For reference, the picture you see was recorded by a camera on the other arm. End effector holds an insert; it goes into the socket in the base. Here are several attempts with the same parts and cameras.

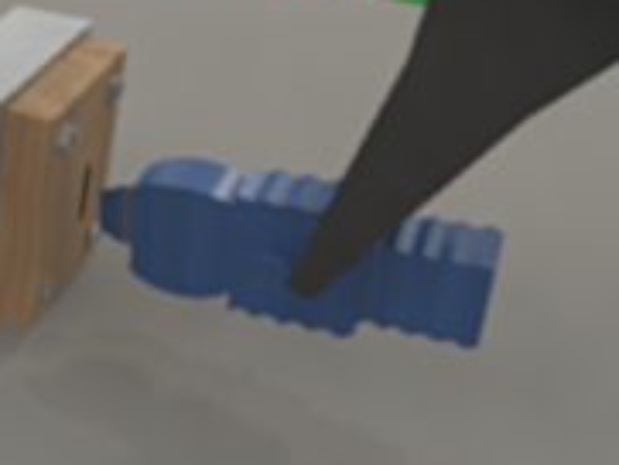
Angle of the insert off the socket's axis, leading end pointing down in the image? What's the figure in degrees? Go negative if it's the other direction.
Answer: 5

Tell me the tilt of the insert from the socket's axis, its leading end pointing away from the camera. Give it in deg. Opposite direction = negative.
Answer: 2

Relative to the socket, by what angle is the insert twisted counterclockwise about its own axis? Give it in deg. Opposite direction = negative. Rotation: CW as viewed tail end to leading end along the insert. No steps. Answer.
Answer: 1

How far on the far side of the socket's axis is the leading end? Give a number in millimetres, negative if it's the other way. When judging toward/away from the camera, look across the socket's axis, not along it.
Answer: -2.7
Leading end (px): (101, 209)

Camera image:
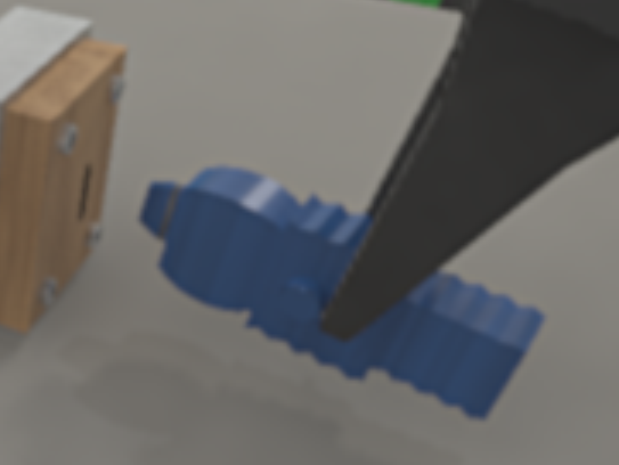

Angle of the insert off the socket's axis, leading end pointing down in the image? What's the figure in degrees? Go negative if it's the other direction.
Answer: -9

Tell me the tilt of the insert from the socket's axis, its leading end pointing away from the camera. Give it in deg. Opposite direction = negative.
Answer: 3

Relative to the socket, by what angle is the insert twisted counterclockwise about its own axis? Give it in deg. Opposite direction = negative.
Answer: 0

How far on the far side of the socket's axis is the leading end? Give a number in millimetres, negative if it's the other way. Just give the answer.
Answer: -0.7
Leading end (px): (145, 201)

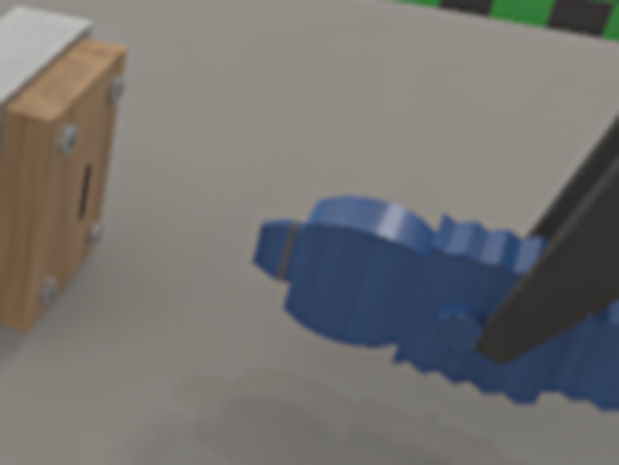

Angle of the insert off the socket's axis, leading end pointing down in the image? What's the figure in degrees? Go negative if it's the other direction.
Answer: 0

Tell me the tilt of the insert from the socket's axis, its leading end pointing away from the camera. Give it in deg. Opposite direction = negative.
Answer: 0

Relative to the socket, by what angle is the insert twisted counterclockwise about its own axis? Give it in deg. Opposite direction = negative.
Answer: 0

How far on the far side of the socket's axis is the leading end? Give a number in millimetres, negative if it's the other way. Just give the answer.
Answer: 0.0
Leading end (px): (257, 242)

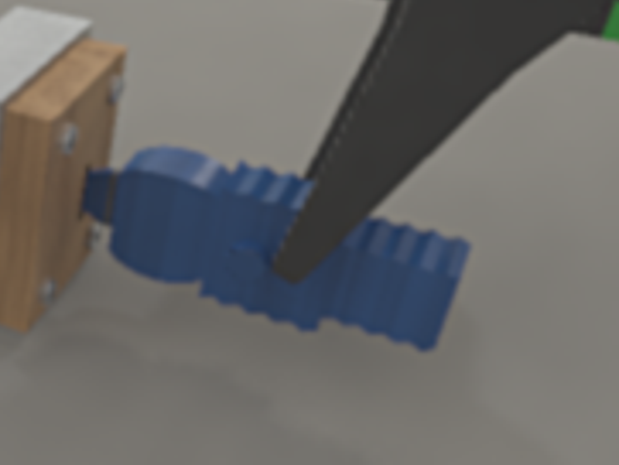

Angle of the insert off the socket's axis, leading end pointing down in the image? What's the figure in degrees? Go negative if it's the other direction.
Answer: 0

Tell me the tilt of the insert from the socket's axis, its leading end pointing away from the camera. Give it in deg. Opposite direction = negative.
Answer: 0

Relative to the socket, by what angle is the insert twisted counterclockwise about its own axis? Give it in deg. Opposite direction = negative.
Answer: 0

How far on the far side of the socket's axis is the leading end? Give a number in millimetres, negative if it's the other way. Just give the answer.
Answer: 0.0
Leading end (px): (86, 190)

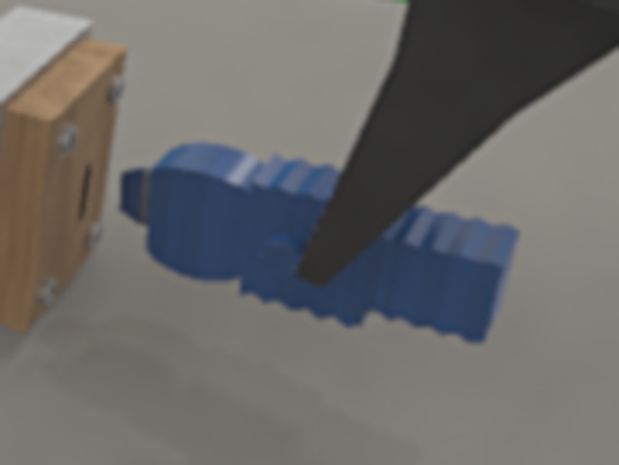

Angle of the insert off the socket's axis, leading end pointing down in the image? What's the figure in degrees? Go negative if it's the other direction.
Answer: 2

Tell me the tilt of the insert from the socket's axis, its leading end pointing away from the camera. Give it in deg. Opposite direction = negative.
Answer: 6

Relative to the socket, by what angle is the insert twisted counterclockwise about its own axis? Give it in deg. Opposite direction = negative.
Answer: 2

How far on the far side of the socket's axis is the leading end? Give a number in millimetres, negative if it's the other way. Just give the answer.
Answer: 1.9
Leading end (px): (121, 190)

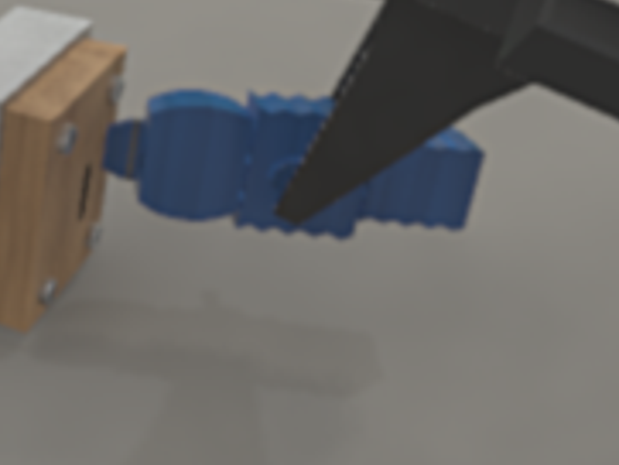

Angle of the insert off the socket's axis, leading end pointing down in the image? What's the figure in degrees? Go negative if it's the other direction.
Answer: 11

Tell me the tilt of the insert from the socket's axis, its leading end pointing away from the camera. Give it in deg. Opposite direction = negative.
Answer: -20

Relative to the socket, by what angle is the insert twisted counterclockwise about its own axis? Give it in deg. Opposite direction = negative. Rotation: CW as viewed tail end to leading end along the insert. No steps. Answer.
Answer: -10

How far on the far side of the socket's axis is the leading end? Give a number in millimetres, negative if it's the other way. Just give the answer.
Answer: 0.5
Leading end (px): (104, 147)

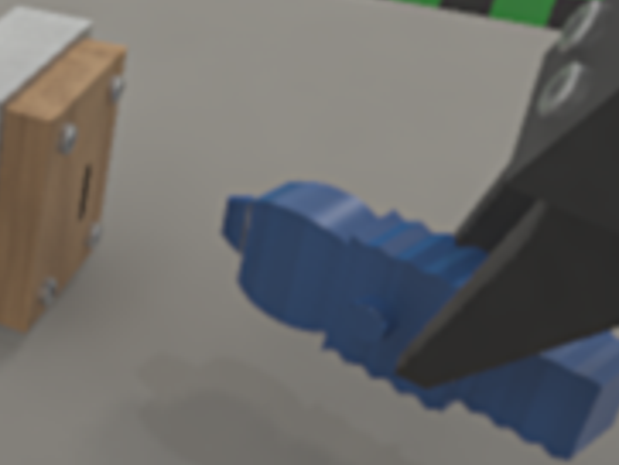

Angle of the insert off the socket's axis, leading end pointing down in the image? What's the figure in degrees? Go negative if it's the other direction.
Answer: -11

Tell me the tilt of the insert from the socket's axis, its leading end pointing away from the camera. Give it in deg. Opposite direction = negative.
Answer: 18

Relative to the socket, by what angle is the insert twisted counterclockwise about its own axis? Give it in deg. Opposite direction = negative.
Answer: 3

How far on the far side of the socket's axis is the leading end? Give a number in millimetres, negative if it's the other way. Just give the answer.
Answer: 2.1
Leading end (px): (226, 215)

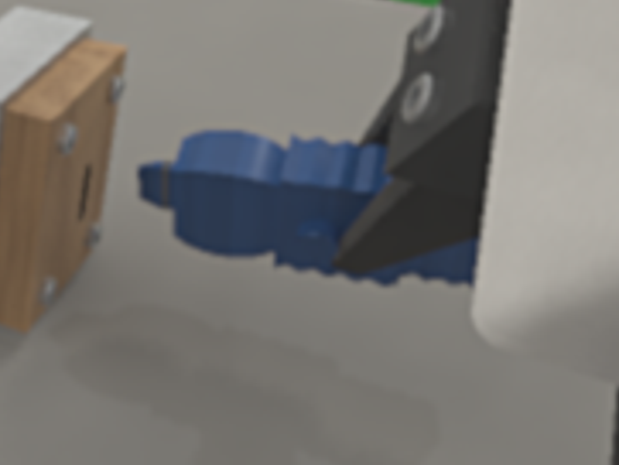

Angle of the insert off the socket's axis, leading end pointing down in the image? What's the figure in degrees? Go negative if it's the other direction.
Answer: 8

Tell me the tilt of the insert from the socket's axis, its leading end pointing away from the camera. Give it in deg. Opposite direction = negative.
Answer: -3

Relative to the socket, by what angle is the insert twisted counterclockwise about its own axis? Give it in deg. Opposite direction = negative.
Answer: 18

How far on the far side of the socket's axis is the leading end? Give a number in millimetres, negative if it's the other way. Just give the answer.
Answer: 3.5
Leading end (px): (138, 181)
